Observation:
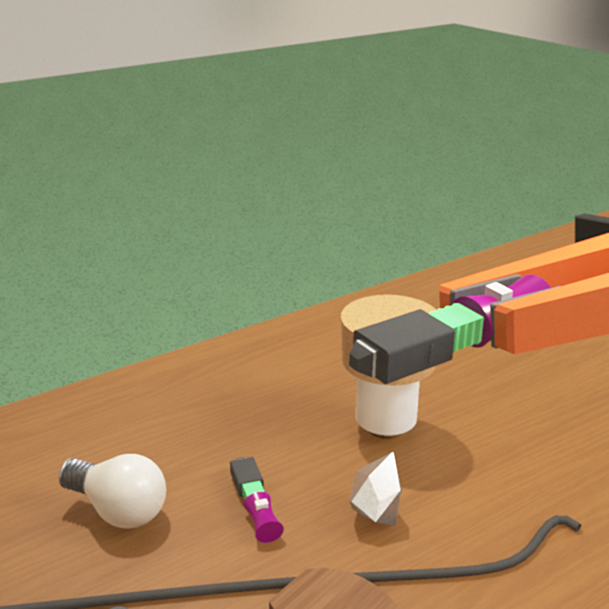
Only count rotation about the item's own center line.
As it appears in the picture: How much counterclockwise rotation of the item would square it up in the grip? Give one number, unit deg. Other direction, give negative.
+11.7
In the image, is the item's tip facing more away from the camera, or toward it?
toward
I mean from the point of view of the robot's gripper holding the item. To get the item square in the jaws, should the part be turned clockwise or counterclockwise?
clockwise
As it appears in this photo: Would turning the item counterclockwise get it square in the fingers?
yes
